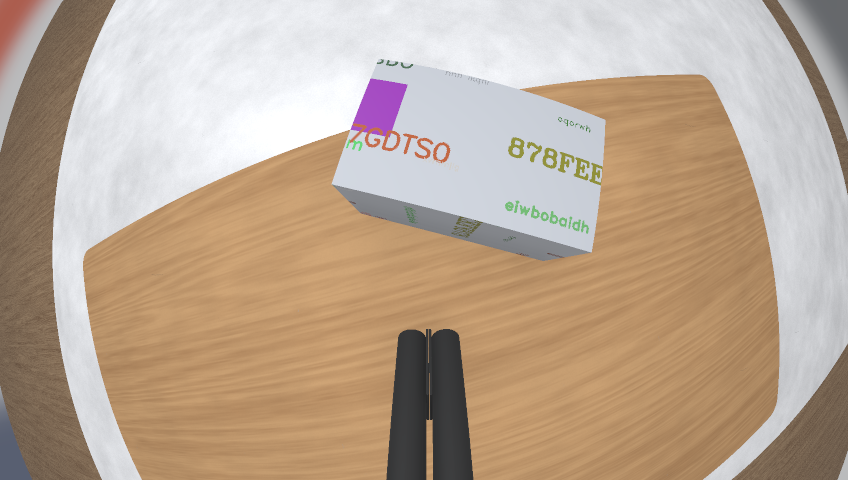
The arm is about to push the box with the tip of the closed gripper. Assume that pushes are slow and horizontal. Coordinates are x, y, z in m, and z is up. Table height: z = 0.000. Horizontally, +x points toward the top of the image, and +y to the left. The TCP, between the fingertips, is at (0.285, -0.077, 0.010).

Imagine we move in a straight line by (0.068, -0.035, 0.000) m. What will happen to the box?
It slides, and turns counterclockwise by about 25° (seen from above).

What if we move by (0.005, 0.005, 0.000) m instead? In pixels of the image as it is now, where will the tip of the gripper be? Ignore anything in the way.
(417, 333)

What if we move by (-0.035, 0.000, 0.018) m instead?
(428, 424)
